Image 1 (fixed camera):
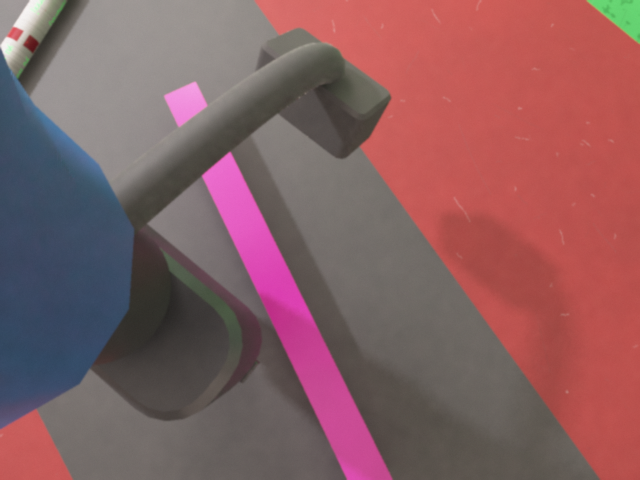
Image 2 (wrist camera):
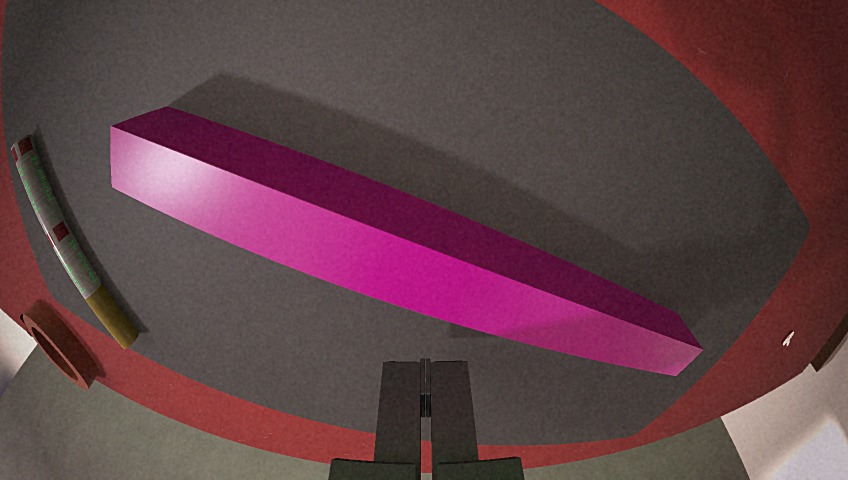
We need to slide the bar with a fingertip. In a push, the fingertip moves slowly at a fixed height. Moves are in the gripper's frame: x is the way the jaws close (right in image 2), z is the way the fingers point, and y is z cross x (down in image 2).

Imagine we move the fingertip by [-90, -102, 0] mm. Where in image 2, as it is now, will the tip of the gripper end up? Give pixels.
[115, 106]

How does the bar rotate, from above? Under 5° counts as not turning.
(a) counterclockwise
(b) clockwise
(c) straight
b

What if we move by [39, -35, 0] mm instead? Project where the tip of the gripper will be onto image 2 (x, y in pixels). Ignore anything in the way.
[554, 296]

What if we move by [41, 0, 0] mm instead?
[533, 366]
